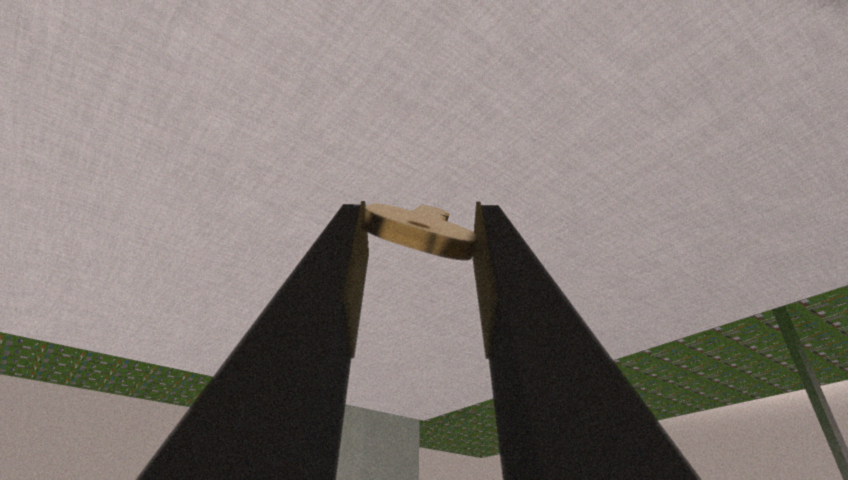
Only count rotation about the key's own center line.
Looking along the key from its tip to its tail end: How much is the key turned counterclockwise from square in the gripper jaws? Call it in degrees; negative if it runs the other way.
16
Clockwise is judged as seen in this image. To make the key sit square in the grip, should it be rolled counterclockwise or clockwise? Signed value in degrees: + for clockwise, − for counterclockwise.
-16
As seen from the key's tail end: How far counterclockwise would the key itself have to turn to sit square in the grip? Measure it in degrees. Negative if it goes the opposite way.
16
